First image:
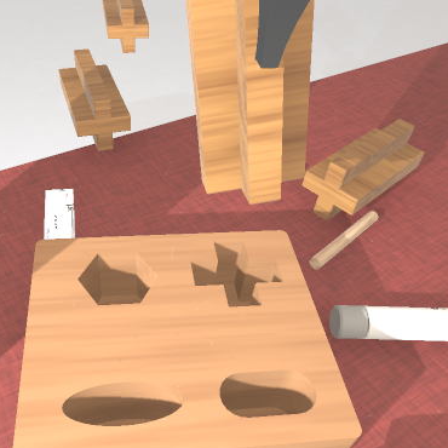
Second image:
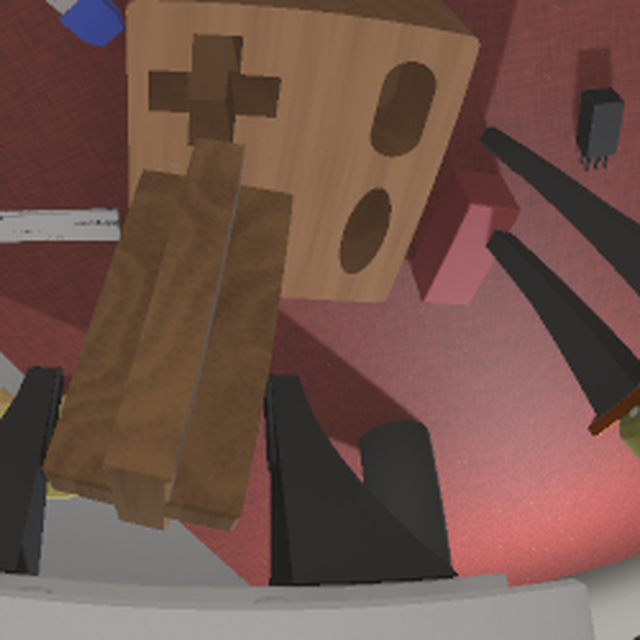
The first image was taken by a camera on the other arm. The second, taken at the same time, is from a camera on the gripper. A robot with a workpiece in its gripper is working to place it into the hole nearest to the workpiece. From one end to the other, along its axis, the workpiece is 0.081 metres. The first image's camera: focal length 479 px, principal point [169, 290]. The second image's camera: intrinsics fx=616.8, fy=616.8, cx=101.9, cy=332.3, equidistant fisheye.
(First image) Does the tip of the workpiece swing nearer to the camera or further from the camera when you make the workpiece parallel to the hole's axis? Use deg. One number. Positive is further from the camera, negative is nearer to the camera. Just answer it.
+8

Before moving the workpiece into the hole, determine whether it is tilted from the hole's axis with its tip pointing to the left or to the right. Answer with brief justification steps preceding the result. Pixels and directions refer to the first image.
Tip at [252, 180]
50 mm back along its center line: [249, 40]
If it were straight, that would be at [280, 49]
The difference has a component of 32.3 px to the left
At about 3.15 px/mm, that's 32.3 / 3.15 = 10.3 mm
Its rear end leans asin(10.3 / 50) = 12° that way, so its tip points to the right
Final answer: Right

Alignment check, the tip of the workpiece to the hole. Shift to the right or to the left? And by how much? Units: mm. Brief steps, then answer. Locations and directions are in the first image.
Tip at [252, 180], hole at [236, 271]
Gap along the axis ≈ 50.5 mm
Pushed straight in, it lands at [233, 269]
Its miss has a component of 3.4 px to the left
Scale that way ≈ 2.14 px/mm
Offset = 3.4 / 2.14 = 1.6 mm
Final answer: Right, 1.6 mm
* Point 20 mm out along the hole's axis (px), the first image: [243, 240]
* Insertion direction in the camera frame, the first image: [-0.04, 0.65, 0.76]
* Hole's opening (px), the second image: [214, 93]
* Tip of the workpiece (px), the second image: [216, 194]
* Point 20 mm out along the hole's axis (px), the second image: [217, 127]
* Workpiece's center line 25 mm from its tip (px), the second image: [199, 271]
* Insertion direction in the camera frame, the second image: [0.09, -0.78, 0.62]
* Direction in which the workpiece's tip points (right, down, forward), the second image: [0.27, -0.84, 0.47]
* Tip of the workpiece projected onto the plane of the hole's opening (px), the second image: [208, 96]

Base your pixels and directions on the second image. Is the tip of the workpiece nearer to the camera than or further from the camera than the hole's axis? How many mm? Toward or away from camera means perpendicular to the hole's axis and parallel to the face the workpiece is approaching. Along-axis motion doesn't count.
Further, 0.8 mm
